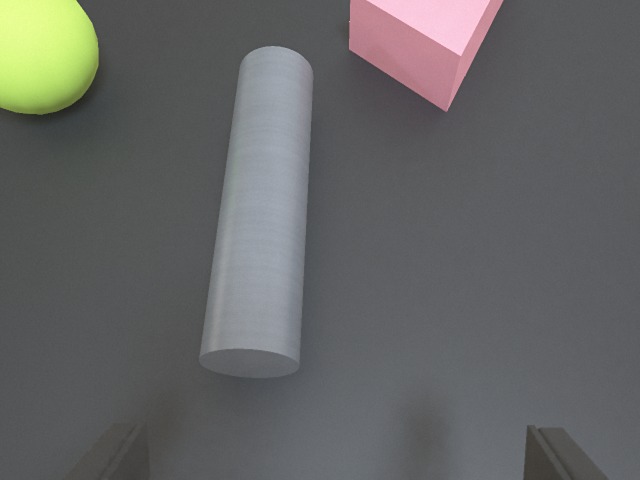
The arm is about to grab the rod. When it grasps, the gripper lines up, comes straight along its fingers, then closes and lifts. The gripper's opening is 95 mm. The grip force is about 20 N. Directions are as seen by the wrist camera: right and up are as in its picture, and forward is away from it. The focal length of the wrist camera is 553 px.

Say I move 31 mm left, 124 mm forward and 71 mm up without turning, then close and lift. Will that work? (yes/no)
yes

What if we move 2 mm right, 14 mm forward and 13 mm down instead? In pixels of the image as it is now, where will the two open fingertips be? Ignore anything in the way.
(172, 475) and (512, 479)

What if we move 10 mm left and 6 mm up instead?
(111, 425) and (486, 429)

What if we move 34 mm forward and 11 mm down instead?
(182, 441) and (484, 444)

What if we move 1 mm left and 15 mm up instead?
(145, 388) and (520, 391)

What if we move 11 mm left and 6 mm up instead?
(104, 424) and (479, 428)
